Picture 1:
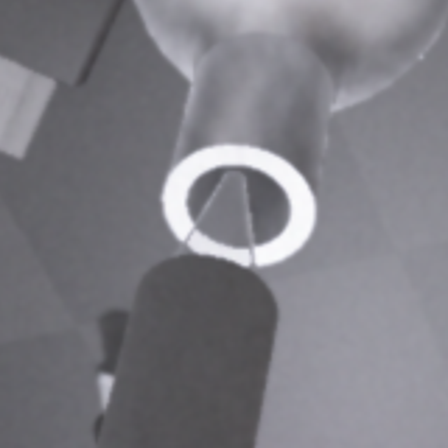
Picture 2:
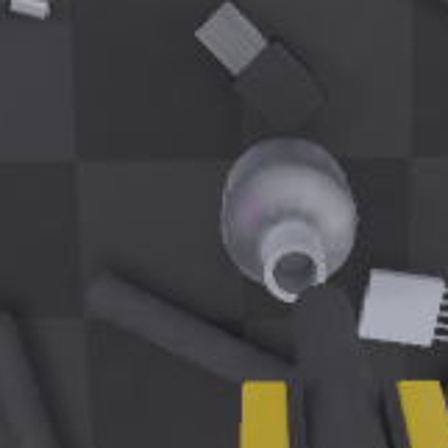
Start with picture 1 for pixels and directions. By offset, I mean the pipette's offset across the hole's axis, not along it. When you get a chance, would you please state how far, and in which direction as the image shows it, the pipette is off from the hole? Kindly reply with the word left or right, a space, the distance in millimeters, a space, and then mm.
left 1 mm
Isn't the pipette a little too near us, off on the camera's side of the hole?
Yes
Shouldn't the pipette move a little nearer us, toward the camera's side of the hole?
No
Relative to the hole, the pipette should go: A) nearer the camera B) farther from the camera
B
